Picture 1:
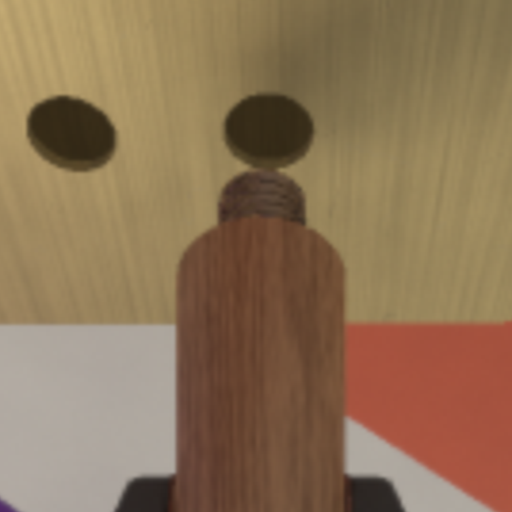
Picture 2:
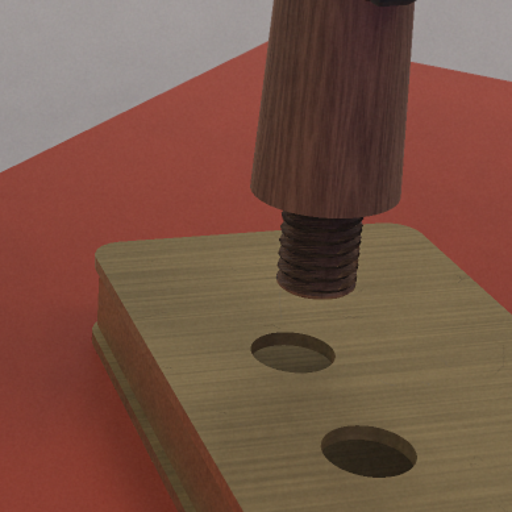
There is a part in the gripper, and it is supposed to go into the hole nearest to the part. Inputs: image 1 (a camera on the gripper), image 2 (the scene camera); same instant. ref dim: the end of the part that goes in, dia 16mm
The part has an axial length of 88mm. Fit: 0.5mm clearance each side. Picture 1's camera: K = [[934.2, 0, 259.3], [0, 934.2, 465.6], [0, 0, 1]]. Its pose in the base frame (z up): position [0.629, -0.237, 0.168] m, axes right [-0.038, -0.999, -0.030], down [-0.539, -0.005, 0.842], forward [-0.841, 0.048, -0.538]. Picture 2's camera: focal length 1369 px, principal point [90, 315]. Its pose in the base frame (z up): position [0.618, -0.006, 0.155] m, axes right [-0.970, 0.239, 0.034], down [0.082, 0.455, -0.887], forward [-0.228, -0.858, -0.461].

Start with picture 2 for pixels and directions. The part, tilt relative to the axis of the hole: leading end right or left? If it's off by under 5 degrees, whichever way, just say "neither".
neither
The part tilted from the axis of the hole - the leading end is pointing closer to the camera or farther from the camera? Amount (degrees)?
closer, 1 degree
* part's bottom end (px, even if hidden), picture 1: [261, 202]
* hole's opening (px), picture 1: [268, 133]
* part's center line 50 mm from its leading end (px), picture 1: [260, 430]
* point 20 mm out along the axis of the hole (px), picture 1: [265, 207]
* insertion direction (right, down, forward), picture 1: [0.03, -0.84, 0.54]
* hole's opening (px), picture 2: [292, 352]
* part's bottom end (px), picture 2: [315, 283]
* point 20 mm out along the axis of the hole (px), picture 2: [303, 262]
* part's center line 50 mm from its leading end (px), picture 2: [340, 31]
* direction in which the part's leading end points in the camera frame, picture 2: [-0.02, 0.90, 0.44]
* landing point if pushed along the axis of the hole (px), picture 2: [307, 353]
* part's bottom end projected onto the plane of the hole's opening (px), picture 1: [264, 145]
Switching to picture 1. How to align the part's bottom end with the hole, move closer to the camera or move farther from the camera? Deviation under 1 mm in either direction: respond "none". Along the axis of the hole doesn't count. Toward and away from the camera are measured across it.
closer
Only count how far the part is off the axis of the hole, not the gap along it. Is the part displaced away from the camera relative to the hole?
Yes
